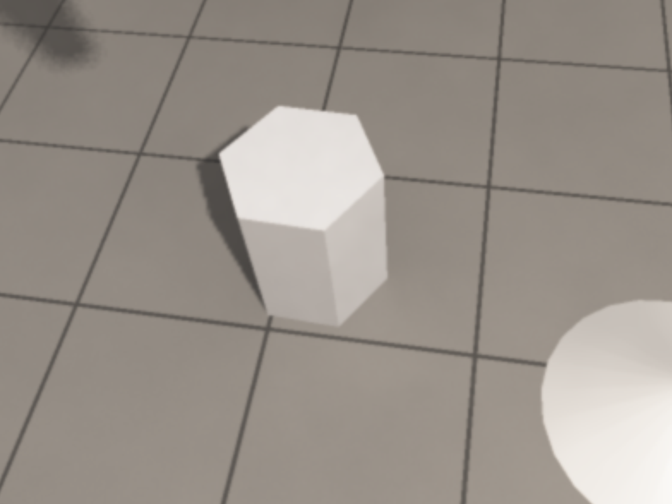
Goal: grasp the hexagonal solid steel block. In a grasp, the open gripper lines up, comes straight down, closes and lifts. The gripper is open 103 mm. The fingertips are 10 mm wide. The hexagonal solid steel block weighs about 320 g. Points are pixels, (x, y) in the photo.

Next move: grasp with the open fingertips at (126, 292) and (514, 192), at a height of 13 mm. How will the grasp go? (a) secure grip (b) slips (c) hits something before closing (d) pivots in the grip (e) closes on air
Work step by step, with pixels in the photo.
Way in: clear.
The fingers overlap it by 31 mm from their tips.
Width at the pads: 32 mm
Once gripped, the pads press on it head-on.
Weight: about 320 g
Center of mass: (309, 220), 1 mm horizontally from the middle of where it's gripped
The pads can hold that.
Answer: a
